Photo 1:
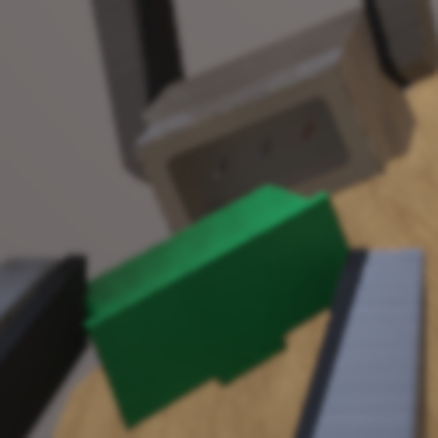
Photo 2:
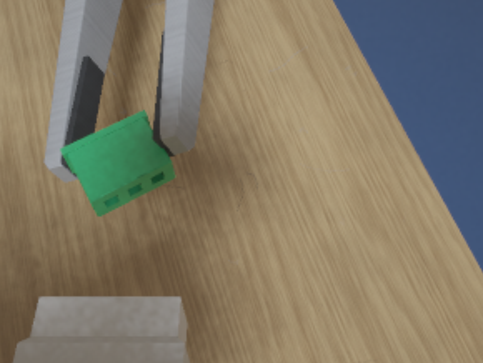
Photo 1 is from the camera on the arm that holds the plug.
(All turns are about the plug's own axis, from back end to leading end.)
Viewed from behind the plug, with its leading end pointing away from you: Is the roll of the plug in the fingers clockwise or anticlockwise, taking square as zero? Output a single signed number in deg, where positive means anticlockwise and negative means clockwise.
23
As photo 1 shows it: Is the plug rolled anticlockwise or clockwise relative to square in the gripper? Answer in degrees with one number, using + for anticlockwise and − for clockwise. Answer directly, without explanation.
23
